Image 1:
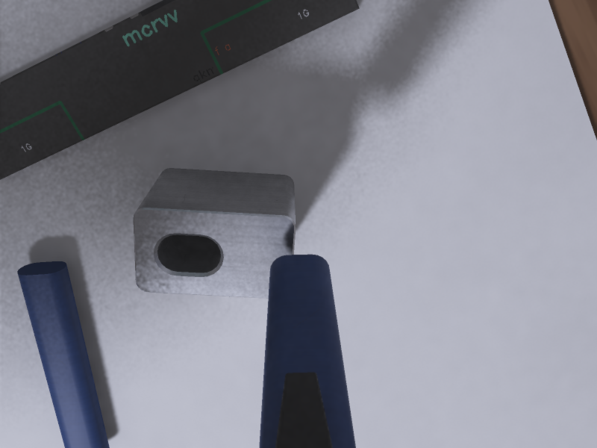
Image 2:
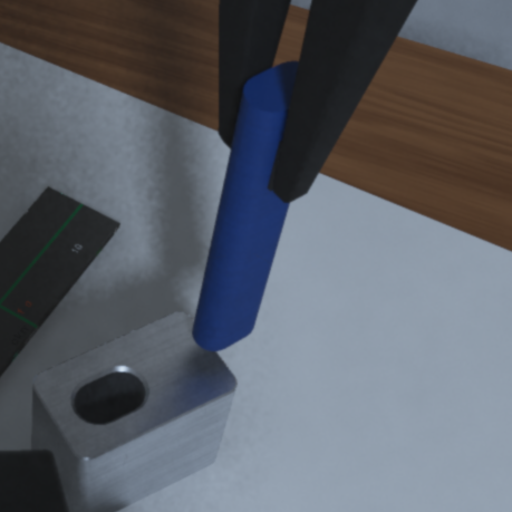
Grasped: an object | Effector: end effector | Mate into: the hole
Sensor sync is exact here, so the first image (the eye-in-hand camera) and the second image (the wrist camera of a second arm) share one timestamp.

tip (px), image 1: [299, 271]
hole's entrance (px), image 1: [188, 255]
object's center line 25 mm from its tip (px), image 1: [301, 312]
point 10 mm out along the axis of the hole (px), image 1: [183, 269]
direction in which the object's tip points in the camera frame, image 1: [-0.02, -0.38, 0.93]
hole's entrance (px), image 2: [110, 395]
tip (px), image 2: [223, 327]
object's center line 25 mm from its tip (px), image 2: [236, 274]
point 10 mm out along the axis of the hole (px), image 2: [112, 376]
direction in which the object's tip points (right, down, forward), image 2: [0.00, 0.58, 0.81]
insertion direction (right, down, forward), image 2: [0.00, 0.58, 0.81]
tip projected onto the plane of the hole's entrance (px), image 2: [219, 343]
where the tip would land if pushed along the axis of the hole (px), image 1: [299, 260]

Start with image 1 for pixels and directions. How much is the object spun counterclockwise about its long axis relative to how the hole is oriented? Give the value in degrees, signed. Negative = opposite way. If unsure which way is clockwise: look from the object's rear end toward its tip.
4.9

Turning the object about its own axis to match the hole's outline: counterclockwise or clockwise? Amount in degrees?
4.9 degrees clockwise

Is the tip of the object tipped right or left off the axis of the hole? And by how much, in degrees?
0.0 degrees

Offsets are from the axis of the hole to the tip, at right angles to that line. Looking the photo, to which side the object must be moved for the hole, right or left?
Left

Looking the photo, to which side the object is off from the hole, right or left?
Right

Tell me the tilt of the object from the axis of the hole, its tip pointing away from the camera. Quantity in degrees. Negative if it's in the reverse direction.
0.0

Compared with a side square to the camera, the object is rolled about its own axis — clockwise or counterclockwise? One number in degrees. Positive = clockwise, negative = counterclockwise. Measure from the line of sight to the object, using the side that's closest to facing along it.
1.2
